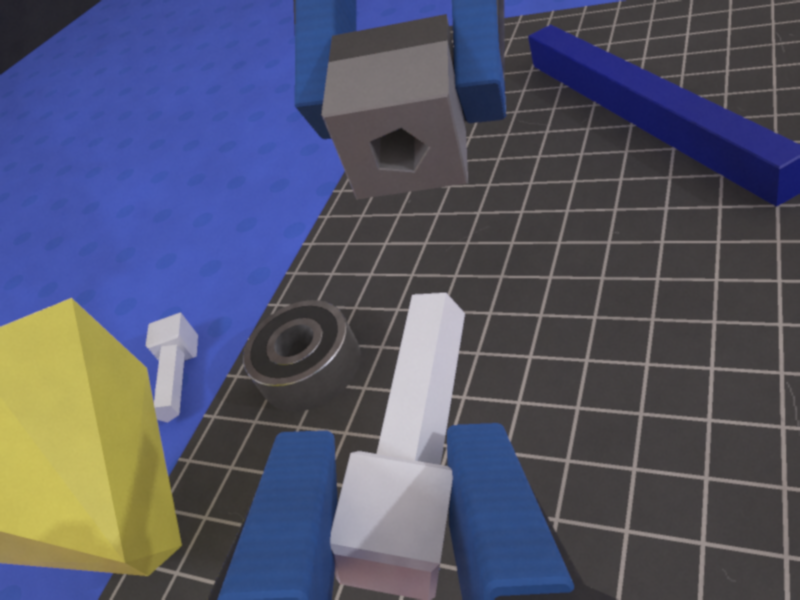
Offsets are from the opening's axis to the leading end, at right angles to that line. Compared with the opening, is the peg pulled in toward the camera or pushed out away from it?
Pushed out
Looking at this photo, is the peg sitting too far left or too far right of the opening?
It's sitting too far right.
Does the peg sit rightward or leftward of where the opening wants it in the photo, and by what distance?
Rightward, 8 mm
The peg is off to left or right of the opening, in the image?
Right
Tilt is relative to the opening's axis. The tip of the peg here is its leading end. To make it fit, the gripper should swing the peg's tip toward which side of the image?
Left
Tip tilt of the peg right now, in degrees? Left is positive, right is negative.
-9°
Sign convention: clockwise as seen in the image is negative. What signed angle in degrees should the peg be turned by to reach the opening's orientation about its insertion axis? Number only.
13
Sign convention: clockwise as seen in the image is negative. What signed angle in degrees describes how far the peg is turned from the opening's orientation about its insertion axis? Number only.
-13
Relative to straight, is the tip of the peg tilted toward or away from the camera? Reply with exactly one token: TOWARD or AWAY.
AWAY
